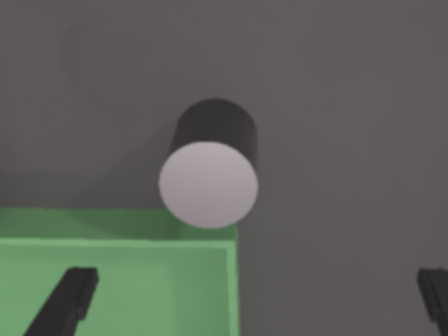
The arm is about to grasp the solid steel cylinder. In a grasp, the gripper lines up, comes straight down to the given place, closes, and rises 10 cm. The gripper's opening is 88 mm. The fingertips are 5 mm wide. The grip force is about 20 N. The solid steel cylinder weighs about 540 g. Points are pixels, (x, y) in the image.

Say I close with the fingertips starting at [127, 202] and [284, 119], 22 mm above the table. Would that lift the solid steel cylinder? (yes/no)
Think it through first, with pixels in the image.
Way in: clear.
The fingers overlap it by 29 mm from their tips.
Width at the pads: 41 mm
Once gripped, the pads press on it head-on.
Weight: about 540 g
Center of mass: [212, 160], 1 mm horizontally from the middle of where it's gripped
The pads can hold that.
Answer: yes
